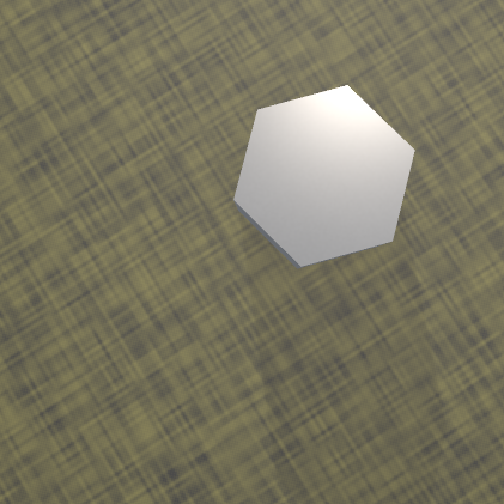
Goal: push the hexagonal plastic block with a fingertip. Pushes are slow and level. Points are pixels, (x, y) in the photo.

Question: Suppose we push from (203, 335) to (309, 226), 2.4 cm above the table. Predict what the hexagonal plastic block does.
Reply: It slides, and turns counterclockwise by about 20° (seen from above).
